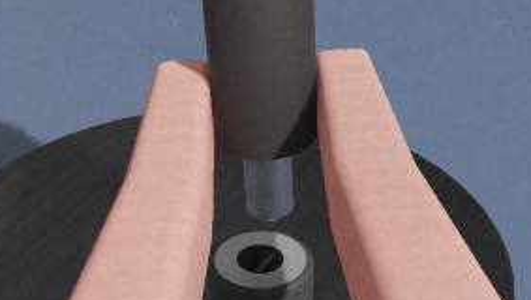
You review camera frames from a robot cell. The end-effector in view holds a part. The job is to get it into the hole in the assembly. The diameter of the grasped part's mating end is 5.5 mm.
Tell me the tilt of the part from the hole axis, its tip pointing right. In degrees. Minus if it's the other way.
2
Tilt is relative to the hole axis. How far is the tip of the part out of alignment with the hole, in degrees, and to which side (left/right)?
2 degrees, right
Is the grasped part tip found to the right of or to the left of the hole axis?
right
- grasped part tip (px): (270, 211)
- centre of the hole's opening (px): (260, 259)
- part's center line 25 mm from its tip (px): (258, 18)
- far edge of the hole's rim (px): (260, 244)
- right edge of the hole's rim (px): (284, 258)
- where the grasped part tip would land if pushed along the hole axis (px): (270, 253)
